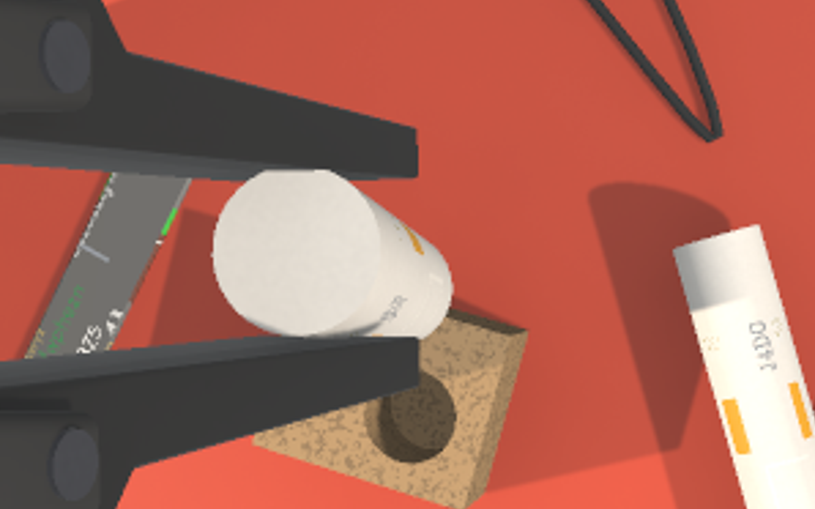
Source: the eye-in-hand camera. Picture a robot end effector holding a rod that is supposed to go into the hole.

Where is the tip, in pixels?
(395, 288)
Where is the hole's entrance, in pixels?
(409, 416)
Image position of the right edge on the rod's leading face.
(452, 289)
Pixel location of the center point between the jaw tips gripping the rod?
(340, 258)
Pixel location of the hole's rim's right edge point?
(456, 417)
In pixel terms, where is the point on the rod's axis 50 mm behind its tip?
(328, 262)
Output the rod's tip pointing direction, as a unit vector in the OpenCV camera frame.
[0.14, 0.03, 0.99]
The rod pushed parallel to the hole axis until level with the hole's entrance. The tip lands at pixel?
(480, 280)
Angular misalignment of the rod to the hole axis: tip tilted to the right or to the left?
Left
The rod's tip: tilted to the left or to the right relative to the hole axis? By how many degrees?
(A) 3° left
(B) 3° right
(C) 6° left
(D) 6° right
C
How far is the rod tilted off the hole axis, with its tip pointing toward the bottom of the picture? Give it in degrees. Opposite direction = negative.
+4
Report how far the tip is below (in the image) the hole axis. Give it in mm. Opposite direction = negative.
-23.7
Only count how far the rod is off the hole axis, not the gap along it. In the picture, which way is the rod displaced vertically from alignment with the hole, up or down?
Up
